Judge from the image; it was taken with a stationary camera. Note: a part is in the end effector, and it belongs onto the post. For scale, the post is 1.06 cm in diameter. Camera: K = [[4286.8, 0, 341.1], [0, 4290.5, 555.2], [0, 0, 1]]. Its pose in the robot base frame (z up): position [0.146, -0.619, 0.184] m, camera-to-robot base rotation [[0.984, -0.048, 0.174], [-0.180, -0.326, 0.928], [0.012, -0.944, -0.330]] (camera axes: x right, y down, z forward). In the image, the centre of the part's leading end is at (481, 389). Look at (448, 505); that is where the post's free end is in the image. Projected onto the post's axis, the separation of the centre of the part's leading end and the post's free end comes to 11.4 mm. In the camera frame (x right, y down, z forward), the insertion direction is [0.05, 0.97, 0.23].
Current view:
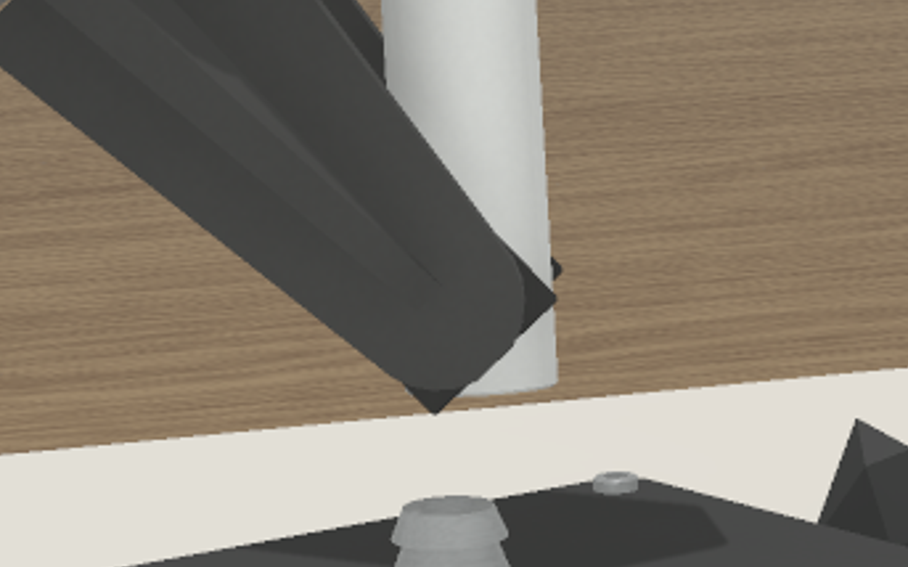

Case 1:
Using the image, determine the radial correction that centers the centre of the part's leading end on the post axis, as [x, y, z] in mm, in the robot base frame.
[-2.6, 4.9, -0.7]
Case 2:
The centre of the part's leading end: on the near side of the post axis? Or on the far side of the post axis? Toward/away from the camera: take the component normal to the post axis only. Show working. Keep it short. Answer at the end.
Leading end at (481, 389), post at (448, 505)
Gap along the axis ≈ 11.4 mm
Pushed straight on, it lands at (487, 514)
Its miss has a component of 10.4 px to the near side
Scale that way ≈ 2.41 px/mm
Offset = 10.4 / 2.41 = 4.3 mm
Answer: Near side
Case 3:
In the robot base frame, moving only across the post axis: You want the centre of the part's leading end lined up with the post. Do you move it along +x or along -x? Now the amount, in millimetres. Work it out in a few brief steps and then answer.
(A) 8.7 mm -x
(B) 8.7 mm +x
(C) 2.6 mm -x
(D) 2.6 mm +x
Move right ≈ -3.5 mm, along [0.98, -0.19, 0.07]
Move to the far side ≈ 4.3 mm, along [0.20, 0.97, -0.11]
x: -3.5 × 0.98 + 4.3 × 0.2 = -2.6 mm
Answer: C
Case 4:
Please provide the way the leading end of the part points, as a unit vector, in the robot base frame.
[0.04, -0.22, -0.98]
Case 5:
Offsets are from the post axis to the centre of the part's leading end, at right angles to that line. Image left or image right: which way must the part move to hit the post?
Image left
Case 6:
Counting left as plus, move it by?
3.5 mm
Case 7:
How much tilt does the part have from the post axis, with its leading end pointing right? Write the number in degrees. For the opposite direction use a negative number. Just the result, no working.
1
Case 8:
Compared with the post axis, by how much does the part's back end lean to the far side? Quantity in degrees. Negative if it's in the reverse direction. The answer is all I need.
6
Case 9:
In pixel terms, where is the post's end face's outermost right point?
(493, 503)
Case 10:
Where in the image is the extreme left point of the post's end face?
(402, 507)
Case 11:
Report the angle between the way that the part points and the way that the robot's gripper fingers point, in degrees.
41°
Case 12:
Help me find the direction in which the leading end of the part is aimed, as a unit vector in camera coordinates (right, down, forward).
[0.06, 0.99, 0.13]
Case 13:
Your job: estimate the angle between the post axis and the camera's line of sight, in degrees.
78°
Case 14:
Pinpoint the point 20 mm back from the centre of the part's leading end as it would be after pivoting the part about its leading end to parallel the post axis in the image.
(471, 164)
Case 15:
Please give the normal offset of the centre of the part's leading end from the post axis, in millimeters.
5.6 mm
